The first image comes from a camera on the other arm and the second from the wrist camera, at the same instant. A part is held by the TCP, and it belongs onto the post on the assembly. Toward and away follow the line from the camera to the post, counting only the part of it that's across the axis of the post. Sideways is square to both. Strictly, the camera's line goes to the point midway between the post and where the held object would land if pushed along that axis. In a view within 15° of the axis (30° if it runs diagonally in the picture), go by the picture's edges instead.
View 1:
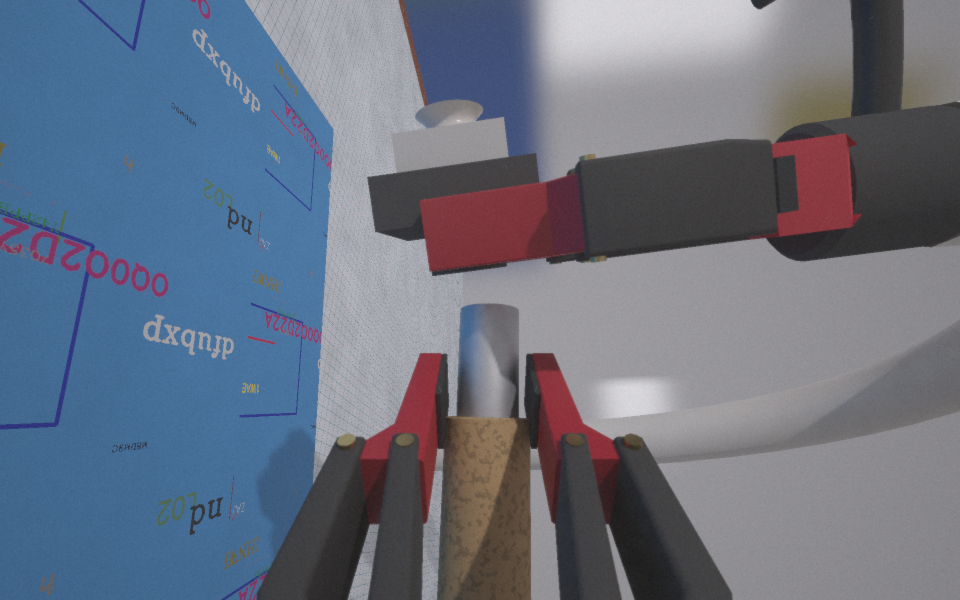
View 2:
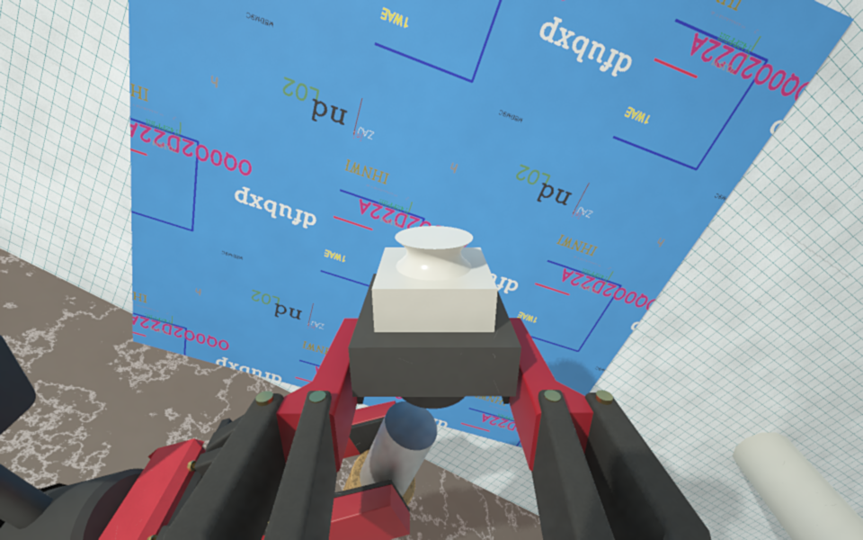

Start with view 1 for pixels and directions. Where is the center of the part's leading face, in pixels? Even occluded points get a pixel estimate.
[469, 271]
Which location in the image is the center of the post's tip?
[489, 310]
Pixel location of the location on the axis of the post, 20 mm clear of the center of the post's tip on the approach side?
[490, 262]
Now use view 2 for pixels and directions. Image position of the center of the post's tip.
[411, 424]
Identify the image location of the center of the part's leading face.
[432, 382]
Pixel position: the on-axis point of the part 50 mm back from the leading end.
[433, 270]
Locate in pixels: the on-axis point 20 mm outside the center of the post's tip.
[427, 392]
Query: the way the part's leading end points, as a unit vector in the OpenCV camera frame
[-0.01, 0.93, 0.38]
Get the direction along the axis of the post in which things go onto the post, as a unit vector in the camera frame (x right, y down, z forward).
[-0.34, 0.81, 0.47]
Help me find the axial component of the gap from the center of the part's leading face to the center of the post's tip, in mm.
17.1 mm
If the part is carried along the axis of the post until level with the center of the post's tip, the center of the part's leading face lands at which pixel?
[419, 409]
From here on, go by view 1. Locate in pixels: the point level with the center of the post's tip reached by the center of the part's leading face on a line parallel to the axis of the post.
[468, 312]
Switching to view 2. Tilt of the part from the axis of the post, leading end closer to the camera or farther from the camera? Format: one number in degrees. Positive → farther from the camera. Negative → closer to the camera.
-1
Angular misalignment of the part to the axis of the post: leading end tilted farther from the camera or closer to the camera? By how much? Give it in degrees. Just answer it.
closer, 1°
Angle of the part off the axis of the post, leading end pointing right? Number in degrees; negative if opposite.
21
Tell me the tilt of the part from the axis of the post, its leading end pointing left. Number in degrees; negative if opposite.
-21
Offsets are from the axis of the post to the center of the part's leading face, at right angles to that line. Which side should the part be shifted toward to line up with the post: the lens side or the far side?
the lens side
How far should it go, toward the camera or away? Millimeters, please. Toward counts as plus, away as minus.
+9.1 mm
